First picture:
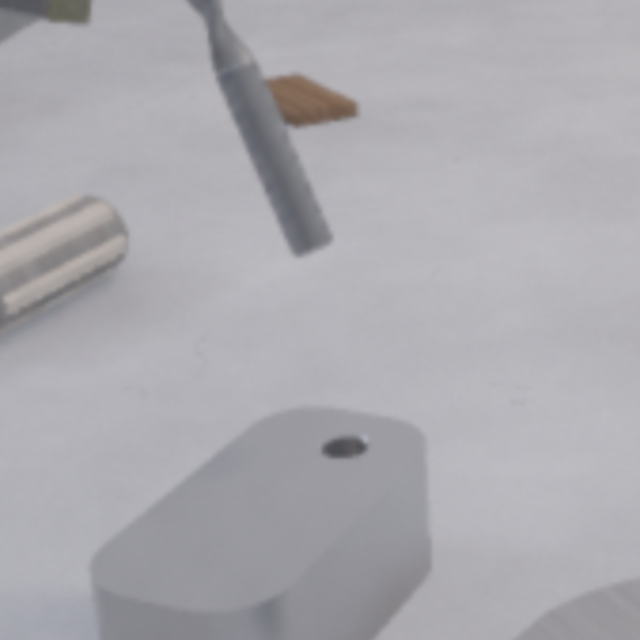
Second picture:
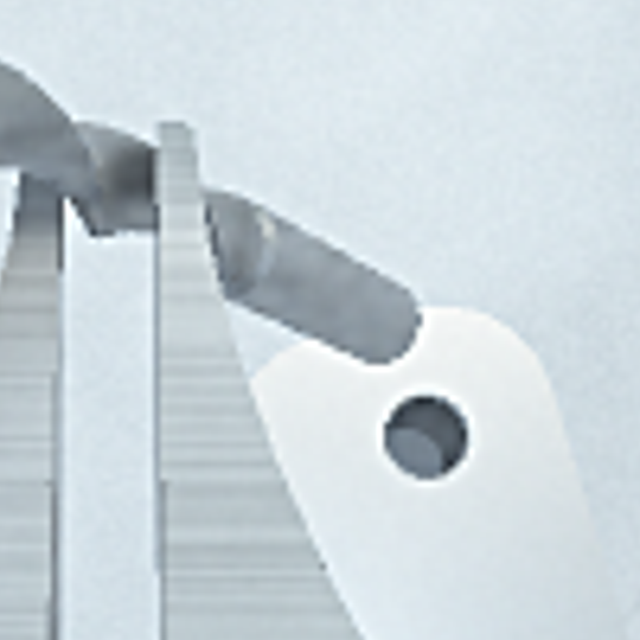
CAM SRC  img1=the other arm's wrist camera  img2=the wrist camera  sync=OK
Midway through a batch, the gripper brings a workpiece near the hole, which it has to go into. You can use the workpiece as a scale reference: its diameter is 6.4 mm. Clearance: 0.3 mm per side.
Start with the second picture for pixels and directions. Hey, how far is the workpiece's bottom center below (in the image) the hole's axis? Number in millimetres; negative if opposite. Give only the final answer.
-3.6

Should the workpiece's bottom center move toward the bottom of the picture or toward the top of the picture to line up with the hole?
Down
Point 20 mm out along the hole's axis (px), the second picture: [458, 391]
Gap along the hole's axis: 28.4 mm
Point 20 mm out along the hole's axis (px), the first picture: [335, 322]
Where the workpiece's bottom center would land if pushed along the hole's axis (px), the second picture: [349, 396]
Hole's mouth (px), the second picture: [426, 436]
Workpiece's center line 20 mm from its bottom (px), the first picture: [259, 122]

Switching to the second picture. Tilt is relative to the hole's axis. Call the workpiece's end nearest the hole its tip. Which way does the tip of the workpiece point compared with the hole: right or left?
Right

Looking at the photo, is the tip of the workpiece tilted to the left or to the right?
To the right.
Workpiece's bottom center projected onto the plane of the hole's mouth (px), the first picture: [328, 425]
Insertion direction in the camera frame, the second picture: [0.00, 0.30, 0.95]
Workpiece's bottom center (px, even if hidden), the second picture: [383, 324]
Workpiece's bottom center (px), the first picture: [314, 251]
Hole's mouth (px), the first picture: [344, 446]
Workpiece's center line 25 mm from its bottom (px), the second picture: [249, 256]
